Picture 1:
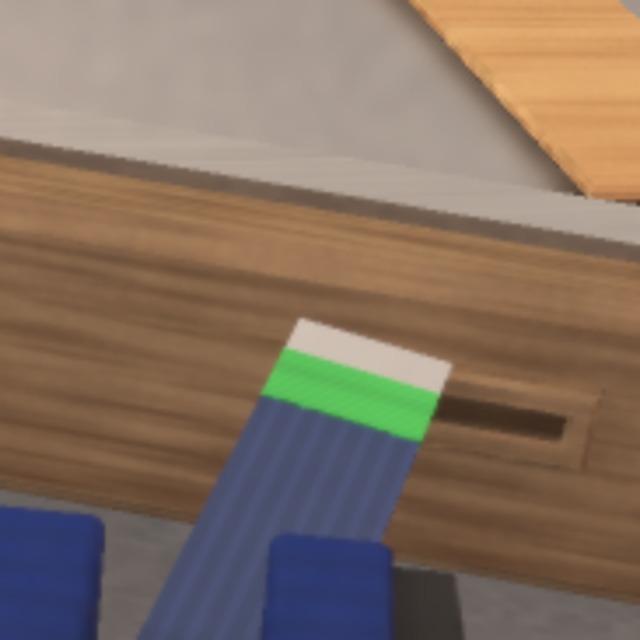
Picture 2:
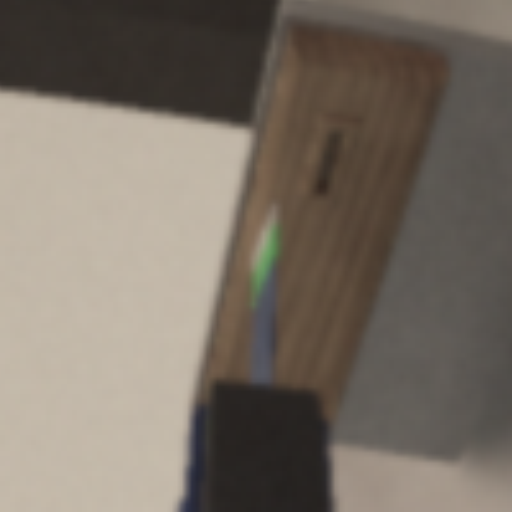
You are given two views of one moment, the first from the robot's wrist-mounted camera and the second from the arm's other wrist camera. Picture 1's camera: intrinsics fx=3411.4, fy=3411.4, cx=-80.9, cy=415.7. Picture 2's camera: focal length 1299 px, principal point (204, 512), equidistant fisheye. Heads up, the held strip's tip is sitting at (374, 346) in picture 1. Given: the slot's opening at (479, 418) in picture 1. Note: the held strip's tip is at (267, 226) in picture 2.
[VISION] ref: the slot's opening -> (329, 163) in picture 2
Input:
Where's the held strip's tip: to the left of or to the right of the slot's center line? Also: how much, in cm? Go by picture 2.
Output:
left, 0.8 cm
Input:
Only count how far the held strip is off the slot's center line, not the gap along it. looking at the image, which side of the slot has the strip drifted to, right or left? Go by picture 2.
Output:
left
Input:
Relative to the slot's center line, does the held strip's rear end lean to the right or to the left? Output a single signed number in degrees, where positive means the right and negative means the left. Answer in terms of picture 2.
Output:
-0.8
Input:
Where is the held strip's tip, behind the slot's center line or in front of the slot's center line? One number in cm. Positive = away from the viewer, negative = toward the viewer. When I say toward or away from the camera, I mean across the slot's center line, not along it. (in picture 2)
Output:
0.5
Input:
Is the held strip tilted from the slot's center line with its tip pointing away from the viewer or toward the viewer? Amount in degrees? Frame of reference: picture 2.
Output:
toward, 6.3°
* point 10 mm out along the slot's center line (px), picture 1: (469, 496)
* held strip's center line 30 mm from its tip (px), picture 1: (259, 596)
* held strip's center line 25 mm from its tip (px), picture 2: (262, 374)
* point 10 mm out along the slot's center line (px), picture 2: (331, 208)
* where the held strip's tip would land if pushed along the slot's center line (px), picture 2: (267, 197)
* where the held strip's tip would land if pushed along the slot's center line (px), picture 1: (383, 297)
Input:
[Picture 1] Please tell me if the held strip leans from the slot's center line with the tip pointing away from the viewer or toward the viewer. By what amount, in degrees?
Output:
toward, 0.5°
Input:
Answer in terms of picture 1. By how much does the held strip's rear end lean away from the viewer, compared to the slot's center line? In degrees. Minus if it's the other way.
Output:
0.5
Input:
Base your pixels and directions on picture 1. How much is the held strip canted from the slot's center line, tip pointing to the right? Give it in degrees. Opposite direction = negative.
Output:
6.4
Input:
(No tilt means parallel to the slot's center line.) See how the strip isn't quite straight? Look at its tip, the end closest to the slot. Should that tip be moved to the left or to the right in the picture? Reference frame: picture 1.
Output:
Left
